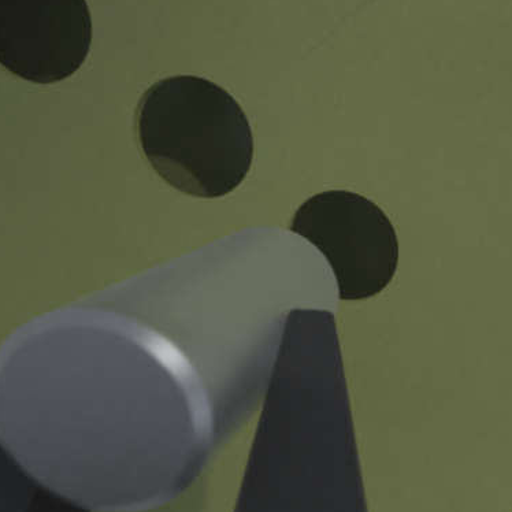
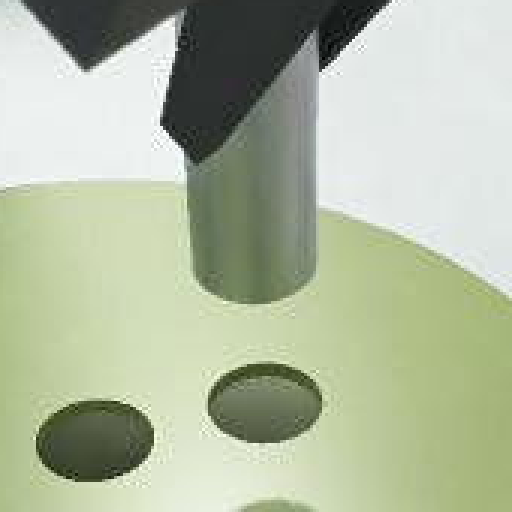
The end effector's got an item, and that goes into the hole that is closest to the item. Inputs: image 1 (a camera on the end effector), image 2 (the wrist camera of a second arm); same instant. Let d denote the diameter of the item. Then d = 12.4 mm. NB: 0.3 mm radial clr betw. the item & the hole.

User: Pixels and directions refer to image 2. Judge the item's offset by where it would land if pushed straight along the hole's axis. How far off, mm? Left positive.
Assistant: 0.6 mm
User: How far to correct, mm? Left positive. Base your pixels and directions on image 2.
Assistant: -0.6 mm
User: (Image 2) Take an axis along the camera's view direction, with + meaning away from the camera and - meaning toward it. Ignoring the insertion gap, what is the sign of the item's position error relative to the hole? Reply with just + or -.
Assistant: -
